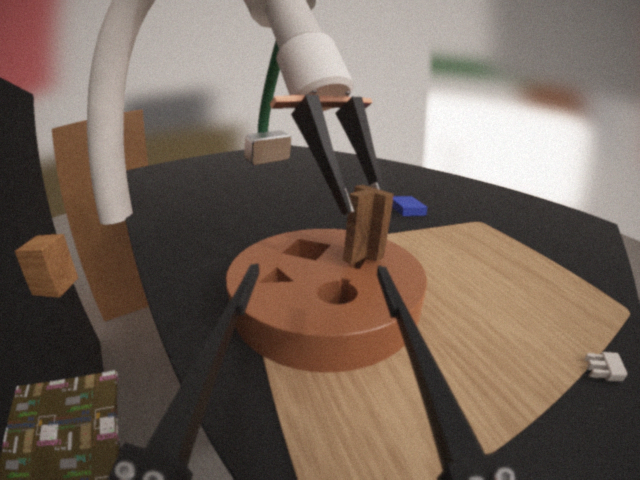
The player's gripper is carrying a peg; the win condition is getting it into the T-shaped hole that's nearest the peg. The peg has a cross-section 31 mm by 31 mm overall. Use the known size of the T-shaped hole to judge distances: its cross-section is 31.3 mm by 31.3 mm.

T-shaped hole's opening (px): (359, 259)
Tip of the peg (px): (358, 256)
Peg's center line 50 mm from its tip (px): (365, 200)
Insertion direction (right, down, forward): [0.00, 0.91, 0.41]
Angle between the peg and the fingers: 35°
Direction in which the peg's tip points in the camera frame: [-0.05, 0.90, 0.43]
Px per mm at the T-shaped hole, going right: 1.1
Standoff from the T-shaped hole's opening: 4 mm
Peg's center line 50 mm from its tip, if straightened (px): (362, 200)
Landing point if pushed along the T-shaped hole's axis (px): (358, 260)
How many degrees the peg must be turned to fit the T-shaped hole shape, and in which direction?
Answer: 21° counterclockwise
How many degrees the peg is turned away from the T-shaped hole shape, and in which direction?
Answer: 21° clockwise
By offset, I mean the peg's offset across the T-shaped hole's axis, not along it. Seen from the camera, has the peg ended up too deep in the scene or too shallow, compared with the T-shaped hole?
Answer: Too shallow
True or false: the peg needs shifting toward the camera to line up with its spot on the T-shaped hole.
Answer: False
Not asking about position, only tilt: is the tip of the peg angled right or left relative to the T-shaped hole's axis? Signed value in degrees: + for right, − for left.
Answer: -3
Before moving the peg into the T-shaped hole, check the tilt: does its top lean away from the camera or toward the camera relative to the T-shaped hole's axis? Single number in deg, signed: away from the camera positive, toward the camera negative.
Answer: -1
